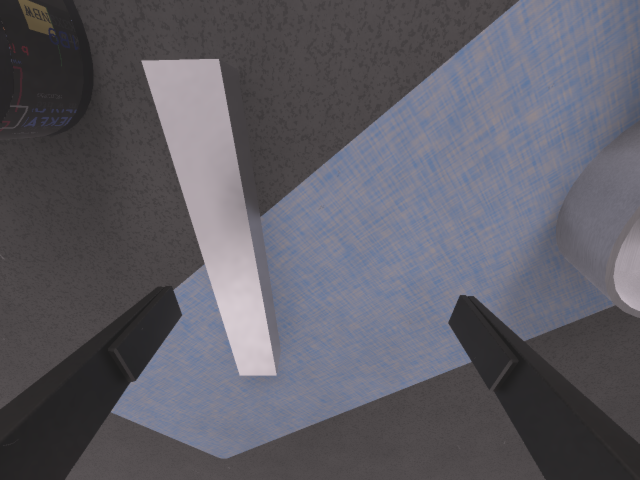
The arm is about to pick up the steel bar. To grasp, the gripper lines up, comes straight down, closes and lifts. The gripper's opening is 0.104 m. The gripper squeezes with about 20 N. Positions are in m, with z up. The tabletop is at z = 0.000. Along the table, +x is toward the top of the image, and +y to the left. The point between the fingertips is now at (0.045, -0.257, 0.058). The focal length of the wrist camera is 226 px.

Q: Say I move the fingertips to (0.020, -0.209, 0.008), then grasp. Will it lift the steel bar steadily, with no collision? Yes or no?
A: Yes
